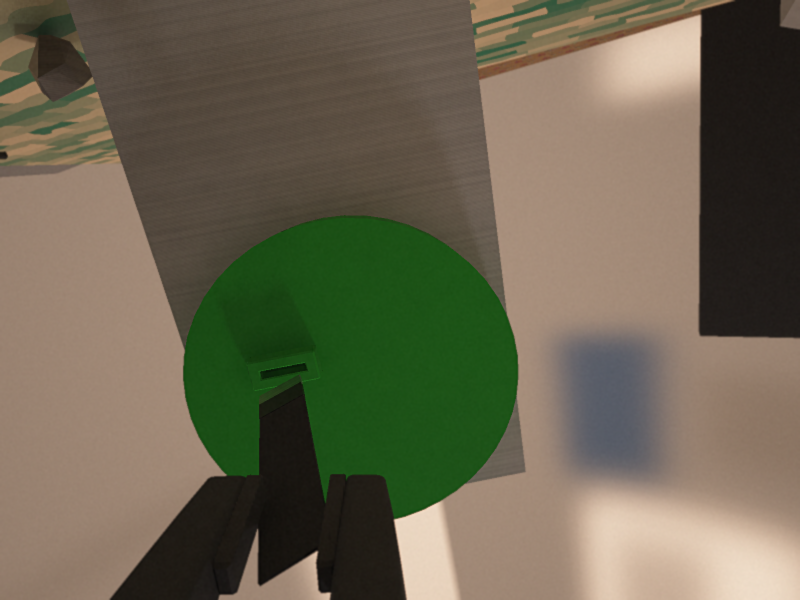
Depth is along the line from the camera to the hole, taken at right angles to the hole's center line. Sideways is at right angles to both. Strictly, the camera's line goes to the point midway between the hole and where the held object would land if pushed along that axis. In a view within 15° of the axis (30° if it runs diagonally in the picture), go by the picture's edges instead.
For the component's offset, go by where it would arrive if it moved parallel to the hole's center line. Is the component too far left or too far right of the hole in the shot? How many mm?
Right, 1 mm
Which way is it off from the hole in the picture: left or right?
Right
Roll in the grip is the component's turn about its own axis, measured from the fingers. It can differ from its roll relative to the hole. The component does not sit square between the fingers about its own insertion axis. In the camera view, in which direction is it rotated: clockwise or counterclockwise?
Counterclockwise
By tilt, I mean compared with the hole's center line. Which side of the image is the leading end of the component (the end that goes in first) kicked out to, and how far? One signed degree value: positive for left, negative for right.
13°
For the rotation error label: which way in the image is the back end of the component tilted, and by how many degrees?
Right, 13°
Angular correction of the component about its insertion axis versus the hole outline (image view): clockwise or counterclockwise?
clockwise
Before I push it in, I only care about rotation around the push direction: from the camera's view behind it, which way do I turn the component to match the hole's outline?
Clockwise
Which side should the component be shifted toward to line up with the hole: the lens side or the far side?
the lens side
